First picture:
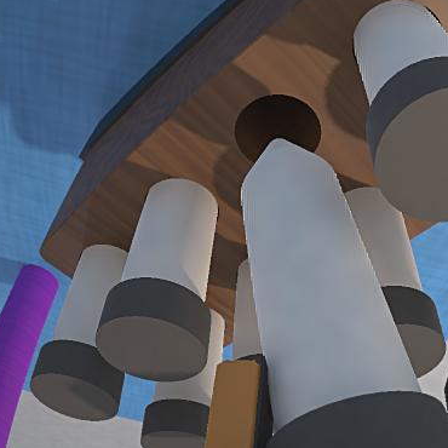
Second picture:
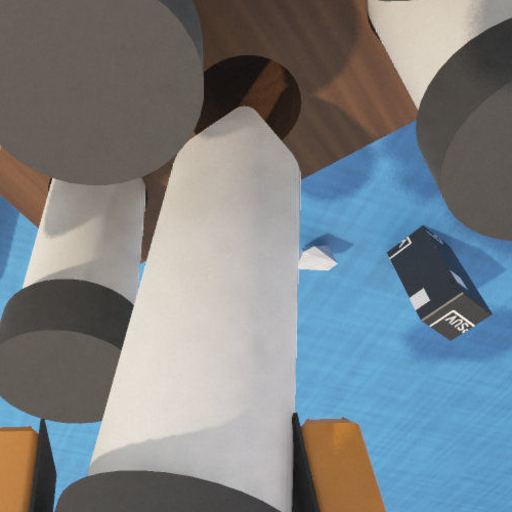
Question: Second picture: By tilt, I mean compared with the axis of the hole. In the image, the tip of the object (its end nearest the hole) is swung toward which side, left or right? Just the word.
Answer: right
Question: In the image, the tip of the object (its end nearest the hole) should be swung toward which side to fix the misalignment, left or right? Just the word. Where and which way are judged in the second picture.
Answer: left
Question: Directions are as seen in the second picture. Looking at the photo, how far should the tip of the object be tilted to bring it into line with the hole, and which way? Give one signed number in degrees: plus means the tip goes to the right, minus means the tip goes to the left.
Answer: -8°
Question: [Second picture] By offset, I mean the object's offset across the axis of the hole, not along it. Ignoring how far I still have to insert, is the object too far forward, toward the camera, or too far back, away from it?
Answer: It's too far forward.
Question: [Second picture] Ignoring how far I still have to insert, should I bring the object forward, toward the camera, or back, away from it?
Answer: I should bring it back.
